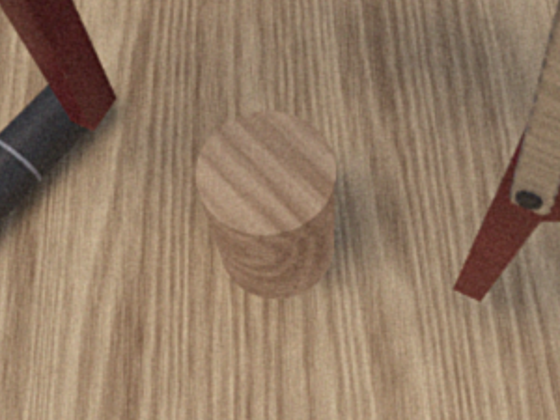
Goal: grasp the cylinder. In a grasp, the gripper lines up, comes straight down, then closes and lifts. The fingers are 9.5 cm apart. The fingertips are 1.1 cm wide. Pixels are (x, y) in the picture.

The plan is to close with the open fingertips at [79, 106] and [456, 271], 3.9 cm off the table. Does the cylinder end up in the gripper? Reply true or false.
true
